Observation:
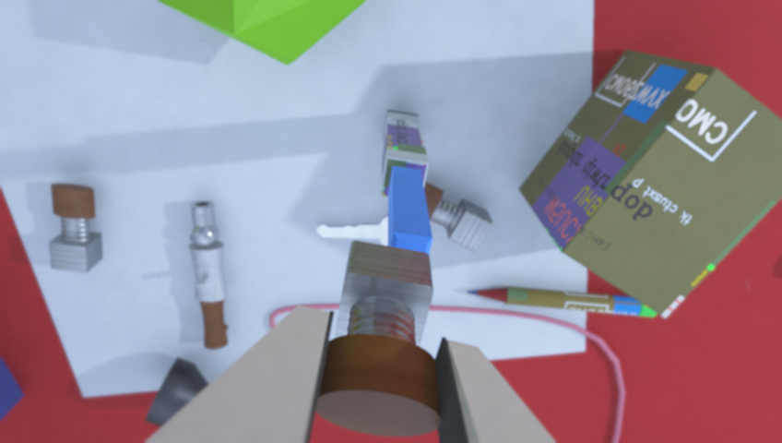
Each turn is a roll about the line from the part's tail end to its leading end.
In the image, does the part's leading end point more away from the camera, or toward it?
Away

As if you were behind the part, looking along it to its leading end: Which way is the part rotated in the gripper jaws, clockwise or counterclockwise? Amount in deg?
Counterclockwise, 4°
